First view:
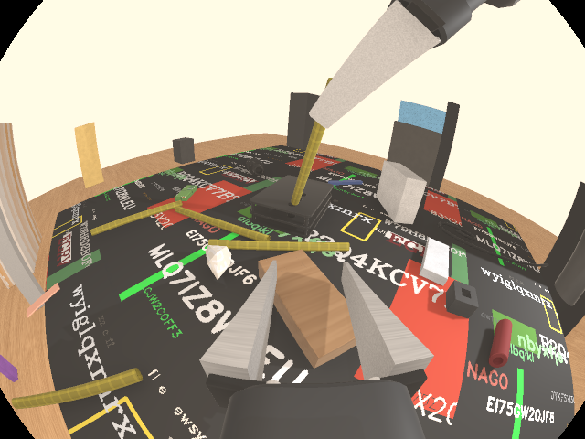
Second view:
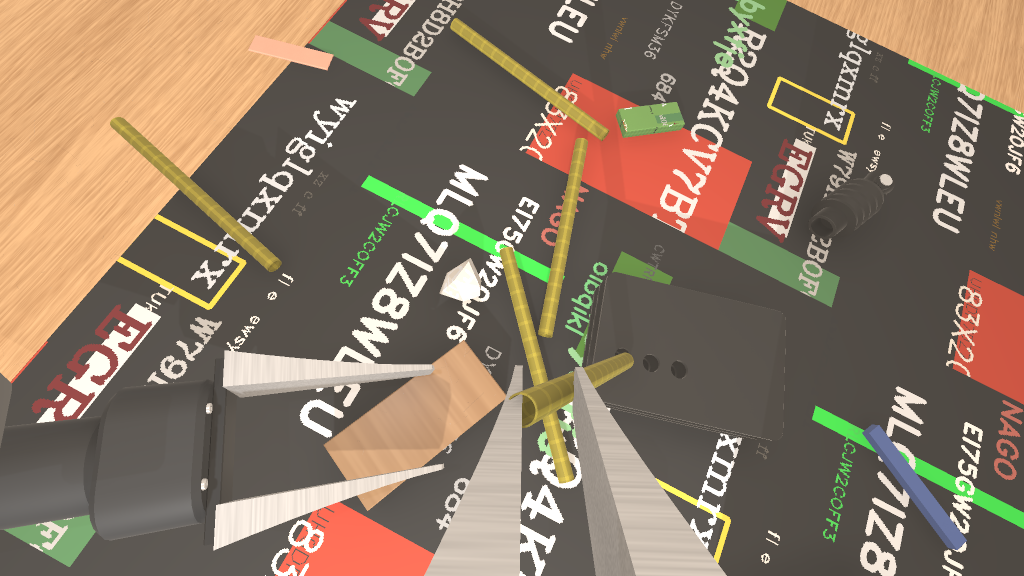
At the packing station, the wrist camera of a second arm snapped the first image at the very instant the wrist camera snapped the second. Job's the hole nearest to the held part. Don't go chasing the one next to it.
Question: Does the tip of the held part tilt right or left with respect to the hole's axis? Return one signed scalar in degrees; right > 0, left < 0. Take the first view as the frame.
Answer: -7

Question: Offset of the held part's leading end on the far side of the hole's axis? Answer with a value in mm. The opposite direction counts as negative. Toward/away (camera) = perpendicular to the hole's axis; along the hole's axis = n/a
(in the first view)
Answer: -0.9

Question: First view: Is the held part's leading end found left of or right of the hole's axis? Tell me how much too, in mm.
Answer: Right, 3.2 mm

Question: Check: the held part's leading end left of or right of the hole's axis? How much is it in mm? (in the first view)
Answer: Right, 3.2 mm

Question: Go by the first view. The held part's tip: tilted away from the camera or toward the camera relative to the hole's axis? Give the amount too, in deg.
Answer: Away, 32°

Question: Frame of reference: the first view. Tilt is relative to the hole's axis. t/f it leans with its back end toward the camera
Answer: true

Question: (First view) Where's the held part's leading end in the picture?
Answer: (294, 201)

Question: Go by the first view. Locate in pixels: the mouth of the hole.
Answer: (292, 204)

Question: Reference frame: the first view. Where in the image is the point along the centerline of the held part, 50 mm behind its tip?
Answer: (302, 177)

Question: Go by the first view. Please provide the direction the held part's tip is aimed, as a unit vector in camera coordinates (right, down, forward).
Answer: [-0.18, 0.44, 0.88]

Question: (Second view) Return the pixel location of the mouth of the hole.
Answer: (623, 356)

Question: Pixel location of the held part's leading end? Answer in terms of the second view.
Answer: (625, 360)

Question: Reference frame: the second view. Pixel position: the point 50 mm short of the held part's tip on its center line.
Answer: (607, 369)

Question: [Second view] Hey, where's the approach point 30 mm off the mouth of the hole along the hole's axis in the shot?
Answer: (640, 349)

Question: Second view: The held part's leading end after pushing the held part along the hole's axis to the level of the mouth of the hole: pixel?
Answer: (623, 361)

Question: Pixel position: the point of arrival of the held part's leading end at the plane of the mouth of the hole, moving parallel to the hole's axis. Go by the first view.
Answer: (294, 204)

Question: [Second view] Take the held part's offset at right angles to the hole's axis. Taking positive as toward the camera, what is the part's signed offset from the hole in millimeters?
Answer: +1.6 mm

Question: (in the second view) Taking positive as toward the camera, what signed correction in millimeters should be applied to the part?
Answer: -1.6 mm
